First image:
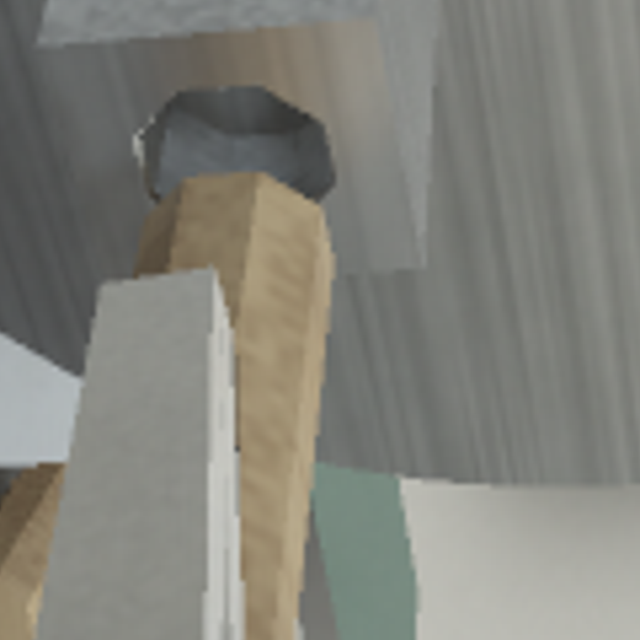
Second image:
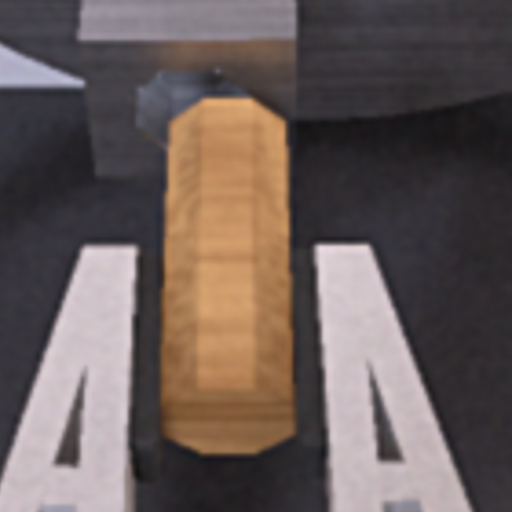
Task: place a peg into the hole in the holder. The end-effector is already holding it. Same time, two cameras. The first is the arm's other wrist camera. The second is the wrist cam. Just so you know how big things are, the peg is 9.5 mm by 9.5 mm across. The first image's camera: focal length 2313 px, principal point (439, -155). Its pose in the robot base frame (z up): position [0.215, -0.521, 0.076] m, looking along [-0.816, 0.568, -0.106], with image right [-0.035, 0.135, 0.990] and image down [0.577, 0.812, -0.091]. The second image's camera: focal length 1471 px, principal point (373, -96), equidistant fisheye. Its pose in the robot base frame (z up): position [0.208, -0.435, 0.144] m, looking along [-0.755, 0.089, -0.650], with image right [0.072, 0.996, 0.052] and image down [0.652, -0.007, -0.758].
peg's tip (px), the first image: (239, 241)
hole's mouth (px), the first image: (235, 161)
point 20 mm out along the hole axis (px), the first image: (188, 464)
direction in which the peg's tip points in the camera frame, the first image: [0.04, -0.57, 0.82]
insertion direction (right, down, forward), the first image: [0.03, -0.58, 0.82]
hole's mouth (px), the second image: (191, 112)
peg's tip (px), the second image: (228, 137)
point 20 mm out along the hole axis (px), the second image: (188, 310)
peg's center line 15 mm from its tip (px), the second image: (227, 286)
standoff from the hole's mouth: 2.7 mm
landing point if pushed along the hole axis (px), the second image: (228, 112)
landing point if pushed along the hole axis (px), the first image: (244, 204)
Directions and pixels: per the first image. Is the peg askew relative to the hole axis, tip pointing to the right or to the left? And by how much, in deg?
0°
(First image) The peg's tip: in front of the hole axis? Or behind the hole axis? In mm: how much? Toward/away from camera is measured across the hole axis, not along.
3.0 mm behind
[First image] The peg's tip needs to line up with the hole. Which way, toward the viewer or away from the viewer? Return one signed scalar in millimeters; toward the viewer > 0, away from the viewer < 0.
+3.0
